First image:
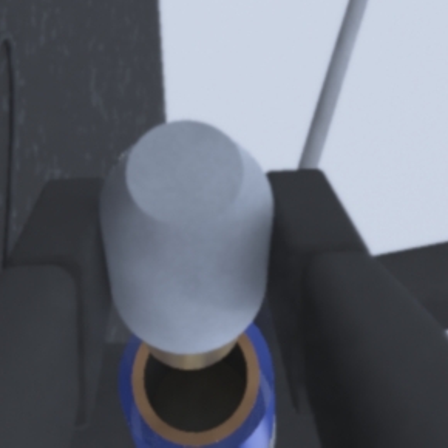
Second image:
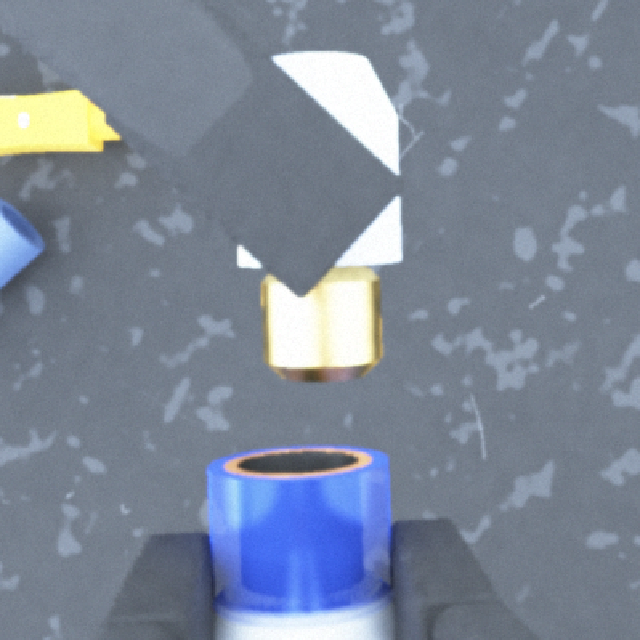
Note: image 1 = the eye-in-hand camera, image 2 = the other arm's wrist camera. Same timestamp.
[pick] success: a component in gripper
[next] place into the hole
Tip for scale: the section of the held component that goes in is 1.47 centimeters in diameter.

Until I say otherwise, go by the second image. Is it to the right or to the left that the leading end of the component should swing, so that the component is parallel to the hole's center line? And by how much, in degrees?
0°

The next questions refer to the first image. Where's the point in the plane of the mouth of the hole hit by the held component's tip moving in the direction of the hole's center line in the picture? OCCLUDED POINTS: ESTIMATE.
(195, 348)

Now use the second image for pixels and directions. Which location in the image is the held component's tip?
(323, 375)

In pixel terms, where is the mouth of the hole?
(298, 462)

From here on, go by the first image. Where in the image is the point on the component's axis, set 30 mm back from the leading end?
(186, 209)

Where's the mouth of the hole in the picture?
(195, 374)

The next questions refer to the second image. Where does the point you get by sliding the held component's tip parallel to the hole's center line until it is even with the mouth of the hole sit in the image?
(327, 460)

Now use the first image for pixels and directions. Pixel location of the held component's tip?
(190, 319)

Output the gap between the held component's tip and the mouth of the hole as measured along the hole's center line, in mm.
10.5 mm

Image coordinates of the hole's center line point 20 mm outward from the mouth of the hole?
(184, 316)

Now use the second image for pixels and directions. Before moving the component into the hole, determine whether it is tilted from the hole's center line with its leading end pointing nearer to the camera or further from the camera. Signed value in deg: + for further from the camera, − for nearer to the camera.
+4

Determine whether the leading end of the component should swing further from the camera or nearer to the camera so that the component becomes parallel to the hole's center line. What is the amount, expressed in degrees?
Nearer, 4°

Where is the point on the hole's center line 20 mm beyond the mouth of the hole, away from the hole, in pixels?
(292, 299)

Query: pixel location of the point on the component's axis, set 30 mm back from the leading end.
(316, 132)
